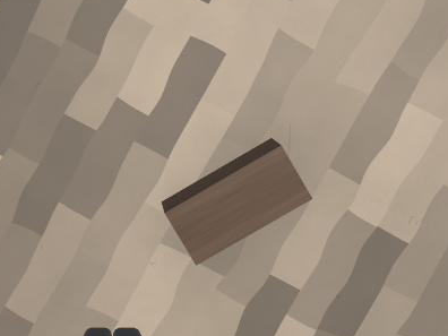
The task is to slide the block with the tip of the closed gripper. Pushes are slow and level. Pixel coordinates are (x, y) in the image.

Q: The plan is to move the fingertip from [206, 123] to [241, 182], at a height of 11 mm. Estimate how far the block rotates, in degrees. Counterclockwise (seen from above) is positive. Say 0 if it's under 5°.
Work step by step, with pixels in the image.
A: In the image, it goes mostly down.
The center of mass is at [234, 200].
The push's line passes right of the center of mass.
Pushing down, right of the center of mass, turns it clockwise.
Answer: -22
